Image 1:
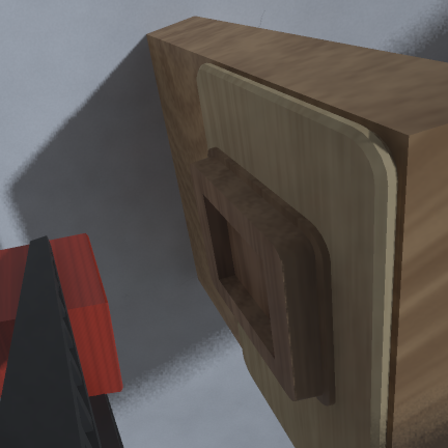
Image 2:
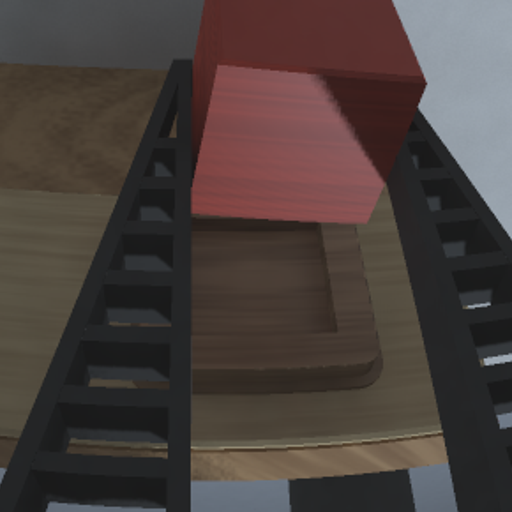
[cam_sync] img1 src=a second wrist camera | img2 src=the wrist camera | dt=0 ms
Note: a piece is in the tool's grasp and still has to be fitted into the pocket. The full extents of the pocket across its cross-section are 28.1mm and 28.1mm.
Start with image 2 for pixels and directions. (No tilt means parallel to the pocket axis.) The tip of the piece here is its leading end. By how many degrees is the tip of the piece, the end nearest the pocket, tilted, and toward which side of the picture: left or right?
6° to the left

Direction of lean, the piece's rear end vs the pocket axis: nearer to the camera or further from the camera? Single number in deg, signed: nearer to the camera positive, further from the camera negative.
-2

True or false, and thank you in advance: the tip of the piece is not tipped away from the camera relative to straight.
True

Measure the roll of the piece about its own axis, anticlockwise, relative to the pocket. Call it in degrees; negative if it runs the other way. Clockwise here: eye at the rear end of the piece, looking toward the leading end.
0
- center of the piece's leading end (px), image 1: (104,307)
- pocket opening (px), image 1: (236,271)
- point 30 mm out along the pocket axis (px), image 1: (111,306)
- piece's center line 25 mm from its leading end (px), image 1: (6,324)
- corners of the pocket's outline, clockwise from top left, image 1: (202,193), (262,259), (275,359), (218,279)
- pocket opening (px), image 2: (255,273)
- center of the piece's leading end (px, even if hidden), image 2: (270,158)
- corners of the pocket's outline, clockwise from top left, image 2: (181,217), (319,216), (338,332), (179,335)
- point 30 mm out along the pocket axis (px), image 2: (270,166)
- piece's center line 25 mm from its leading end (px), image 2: (306,33)
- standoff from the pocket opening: 0.0315 m
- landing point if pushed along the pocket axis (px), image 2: (254,271)
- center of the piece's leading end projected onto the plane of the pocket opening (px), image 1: (236,271)

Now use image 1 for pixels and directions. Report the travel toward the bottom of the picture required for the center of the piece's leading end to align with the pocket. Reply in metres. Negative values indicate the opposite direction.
+0.0001

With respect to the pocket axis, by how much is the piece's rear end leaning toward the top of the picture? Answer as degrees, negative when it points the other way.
+5

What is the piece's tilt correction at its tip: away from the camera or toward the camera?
The tip needs 4° toward the camera.

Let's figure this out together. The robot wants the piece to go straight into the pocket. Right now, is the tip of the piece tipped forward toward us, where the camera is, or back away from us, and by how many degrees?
Back away from us, 4 degrees.
